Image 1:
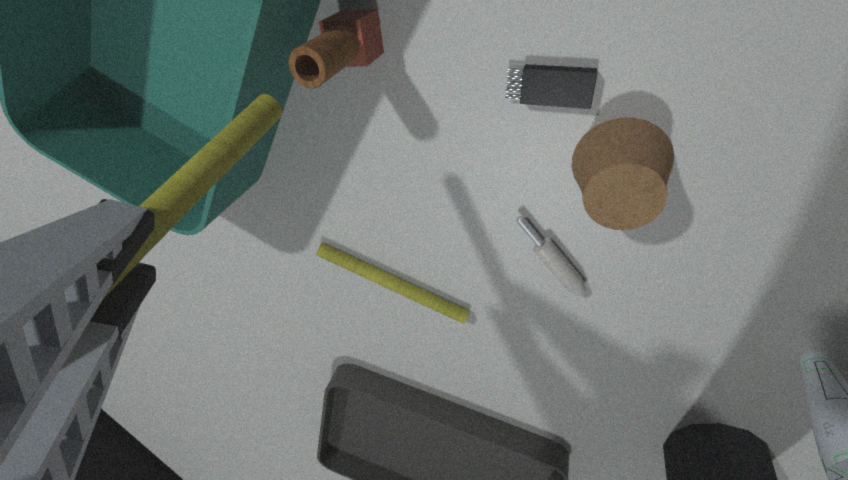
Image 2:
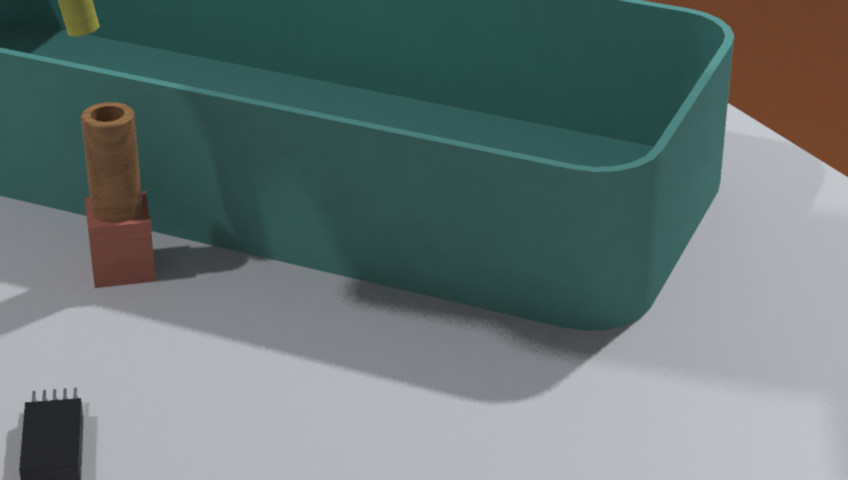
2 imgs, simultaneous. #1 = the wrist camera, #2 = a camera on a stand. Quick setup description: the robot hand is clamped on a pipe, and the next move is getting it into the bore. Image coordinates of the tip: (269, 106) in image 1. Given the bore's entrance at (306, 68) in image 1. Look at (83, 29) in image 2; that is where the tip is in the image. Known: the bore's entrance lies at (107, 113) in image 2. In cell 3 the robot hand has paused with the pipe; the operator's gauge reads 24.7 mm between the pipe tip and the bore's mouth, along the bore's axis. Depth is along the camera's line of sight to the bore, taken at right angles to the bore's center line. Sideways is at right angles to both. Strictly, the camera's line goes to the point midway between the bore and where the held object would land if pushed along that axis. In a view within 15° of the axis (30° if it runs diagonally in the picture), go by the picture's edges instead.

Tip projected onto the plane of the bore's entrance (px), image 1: (308, 80)
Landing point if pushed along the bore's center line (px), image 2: (92, 114)
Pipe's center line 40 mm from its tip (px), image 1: (182, 191)
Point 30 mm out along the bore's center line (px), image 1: (257, 100)
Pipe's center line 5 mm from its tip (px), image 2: (78, 11)
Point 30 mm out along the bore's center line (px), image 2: (96, 10)
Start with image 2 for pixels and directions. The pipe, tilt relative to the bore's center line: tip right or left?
Right
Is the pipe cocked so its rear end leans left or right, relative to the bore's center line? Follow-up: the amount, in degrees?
Left, 9.5°
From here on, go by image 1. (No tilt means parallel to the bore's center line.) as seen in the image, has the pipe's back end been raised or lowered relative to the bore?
it's been lowered.
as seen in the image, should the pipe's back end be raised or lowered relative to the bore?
it should be raised.
